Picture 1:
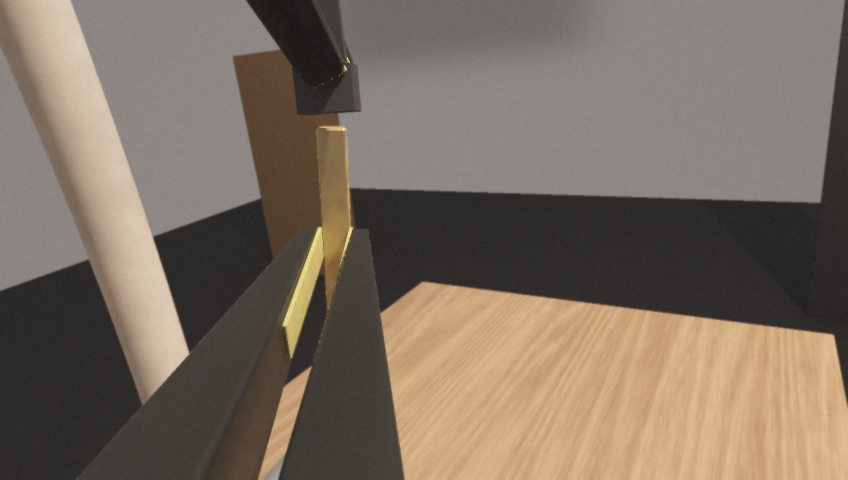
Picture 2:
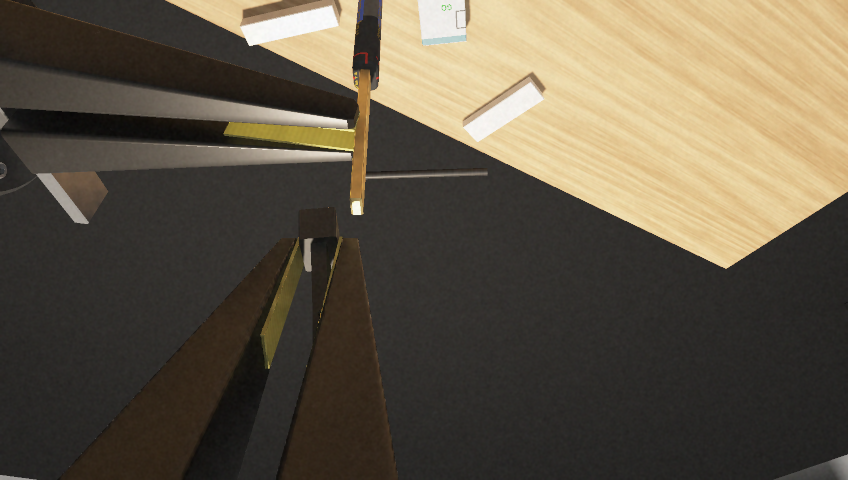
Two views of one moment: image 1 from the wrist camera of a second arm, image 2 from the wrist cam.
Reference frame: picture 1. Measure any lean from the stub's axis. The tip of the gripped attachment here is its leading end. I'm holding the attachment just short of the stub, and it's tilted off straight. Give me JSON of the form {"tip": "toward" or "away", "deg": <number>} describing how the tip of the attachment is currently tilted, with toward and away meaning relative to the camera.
{"tip": "toward", "deg": 7}
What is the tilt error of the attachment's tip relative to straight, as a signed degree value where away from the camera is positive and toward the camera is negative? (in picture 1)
-7°
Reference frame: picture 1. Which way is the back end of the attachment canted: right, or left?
It's canted left.
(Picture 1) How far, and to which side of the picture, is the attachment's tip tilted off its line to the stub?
3° to the right
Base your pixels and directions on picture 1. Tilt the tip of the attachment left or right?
Left
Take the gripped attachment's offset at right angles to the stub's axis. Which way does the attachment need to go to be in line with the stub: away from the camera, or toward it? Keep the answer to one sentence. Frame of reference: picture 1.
It needs to go away from the camera.
